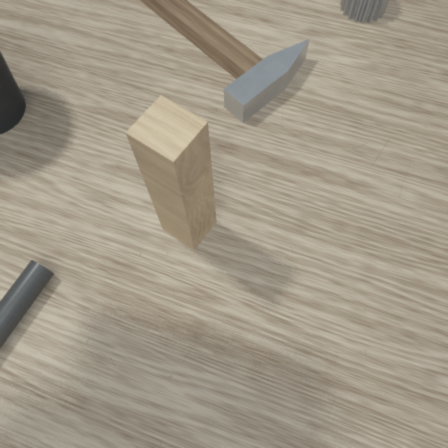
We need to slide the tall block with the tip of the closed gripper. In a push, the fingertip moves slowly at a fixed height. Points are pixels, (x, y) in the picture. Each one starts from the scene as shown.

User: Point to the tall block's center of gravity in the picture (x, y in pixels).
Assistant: [180, 186]

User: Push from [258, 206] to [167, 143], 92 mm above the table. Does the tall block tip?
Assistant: Yes.

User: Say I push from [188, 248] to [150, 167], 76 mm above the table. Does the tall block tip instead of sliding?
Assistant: Yes.
